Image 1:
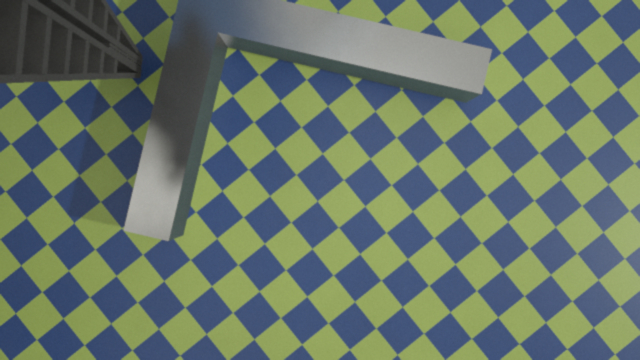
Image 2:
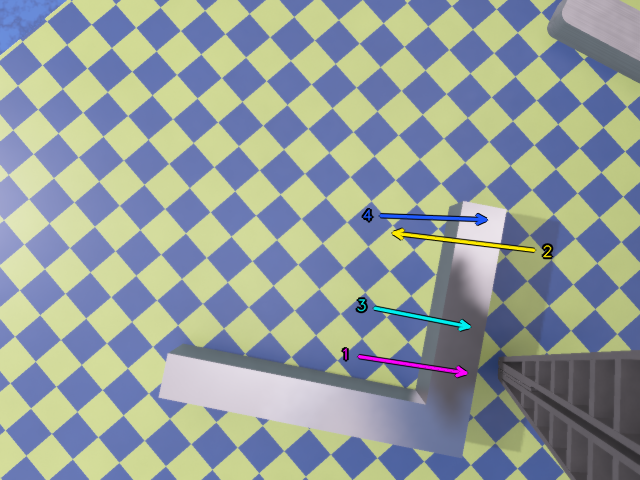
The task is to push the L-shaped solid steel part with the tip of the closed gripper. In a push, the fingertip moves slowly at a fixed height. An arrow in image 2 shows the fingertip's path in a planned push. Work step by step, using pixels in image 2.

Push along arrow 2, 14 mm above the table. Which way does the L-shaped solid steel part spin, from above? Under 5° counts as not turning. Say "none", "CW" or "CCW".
Center of mass: [373, 359]
Path: [533, 250] to [394, 233]
Looking along the push, its line passes 68 mm right of the center of mass.
Pushing on the right turns it counterclockwise.
Answer: CCW
